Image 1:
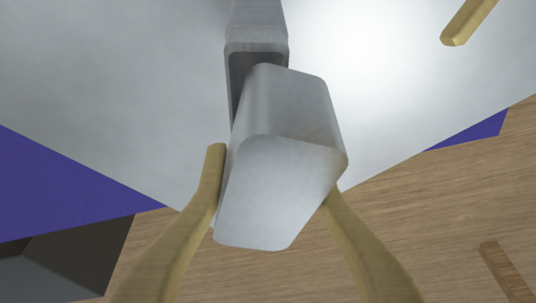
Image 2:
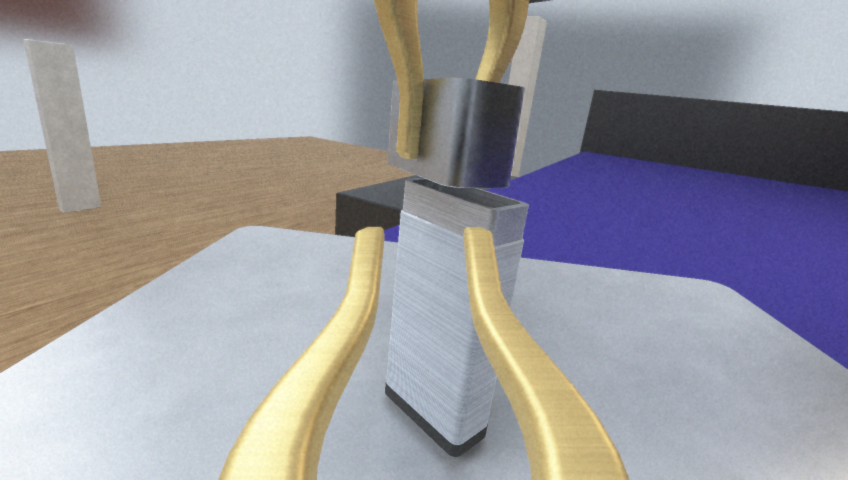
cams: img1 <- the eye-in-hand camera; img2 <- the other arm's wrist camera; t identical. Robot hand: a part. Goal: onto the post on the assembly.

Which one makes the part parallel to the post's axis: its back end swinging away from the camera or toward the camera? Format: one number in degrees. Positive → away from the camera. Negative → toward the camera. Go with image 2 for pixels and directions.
-2.6

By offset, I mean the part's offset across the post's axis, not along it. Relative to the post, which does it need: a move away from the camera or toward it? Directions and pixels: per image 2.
toward

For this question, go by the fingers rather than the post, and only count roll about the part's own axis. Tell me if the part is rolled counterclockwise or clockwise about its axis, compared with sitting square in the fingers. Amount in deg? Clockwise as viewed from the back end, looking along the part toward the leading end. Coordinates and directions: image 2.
clockwise, 15.9°

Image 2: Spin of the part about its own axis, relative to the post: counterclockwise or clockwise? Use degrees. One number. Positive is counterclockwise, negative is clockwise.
-14.5

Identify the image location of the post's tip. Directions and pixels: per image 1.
(257, 108)

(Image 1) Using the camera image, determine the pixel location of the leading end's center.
(269, 133)

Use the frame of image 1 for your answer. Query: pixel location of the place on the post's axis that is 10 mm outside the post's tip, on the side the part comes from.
(256, 126)

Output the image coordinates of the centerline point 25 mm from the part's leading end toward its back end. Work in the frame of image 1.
(269, 194)

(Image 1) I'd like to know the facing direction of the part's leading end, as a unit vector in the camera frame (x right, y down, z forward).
[0.00, -0.71, 0.70]

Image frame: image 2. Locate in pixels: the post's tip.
(463, 191)

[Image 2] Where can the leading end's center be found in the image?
(442, 174)

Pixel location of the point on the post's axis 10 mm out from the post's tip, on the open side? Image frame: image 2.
(467, 162)

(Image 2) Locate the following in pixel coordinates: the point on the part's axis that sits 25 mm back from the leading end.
(450, 98)

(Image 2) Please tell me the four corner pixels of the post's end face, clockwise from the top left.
(402, 179), (439, 176), (532, 204), (496, 211)

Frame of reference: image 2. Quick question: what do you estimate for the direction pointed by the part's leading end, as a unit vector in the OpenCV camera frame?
[-0.10, 0.95, 0.30]

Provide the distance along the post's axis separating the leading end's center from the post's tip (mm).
4.7 mm

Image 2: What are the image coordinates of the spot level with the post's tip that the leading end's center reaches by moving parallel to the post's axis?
(440, 187)

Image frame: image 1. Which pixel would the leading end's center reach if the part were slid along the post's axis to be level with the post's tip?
(268, 125)
